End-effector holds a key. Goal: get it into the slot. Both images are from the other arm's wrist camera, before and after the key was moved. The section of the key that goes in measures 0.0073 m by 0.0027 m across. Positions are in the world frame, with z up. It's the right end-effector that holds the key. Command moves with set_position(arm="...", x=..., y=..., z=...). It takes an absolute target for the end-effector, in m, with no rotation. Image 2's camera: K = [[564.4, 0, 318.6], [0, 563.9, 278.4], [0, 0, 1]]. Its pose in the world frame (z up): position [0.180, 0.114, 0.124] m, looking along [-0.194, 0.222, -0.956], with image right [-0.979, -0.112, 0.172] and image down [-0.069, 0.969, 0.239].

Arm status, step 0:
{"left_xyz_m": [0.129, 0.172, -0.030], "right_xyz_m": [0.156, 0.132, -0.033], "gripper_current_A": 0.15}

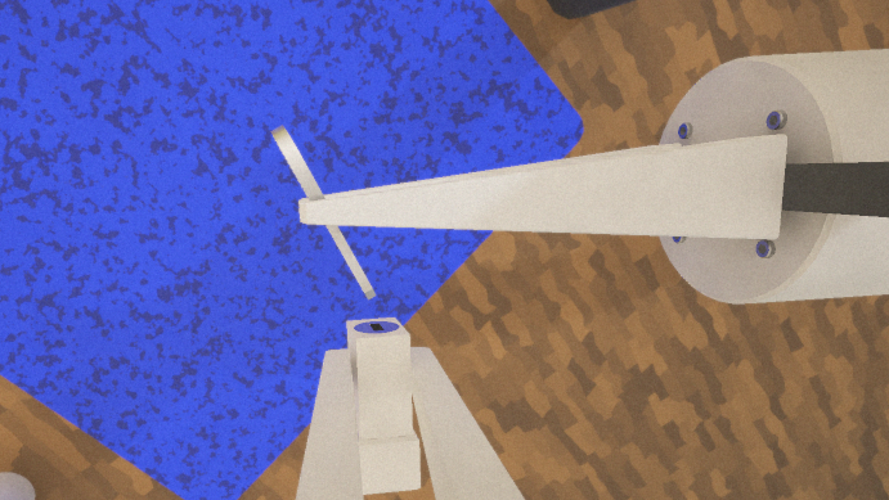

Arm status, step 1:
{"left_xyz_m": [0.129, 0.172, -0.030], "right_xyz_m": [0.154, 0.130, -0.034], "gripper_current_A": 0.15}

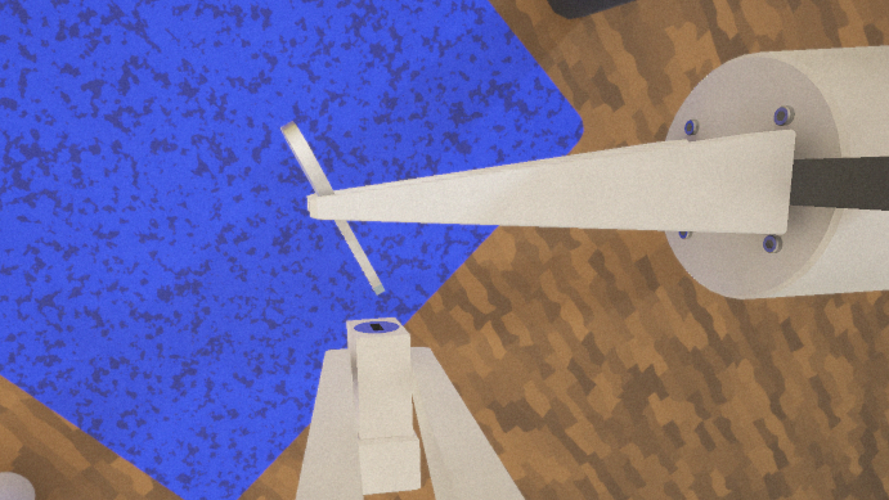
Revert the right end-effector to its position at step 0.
set_position(arm="right", x=0.156, y=0.132, z=-0.033)
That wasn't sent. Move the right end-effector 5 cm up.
set_position(arm="right", x=0.154, y=0.130, z=0.016)
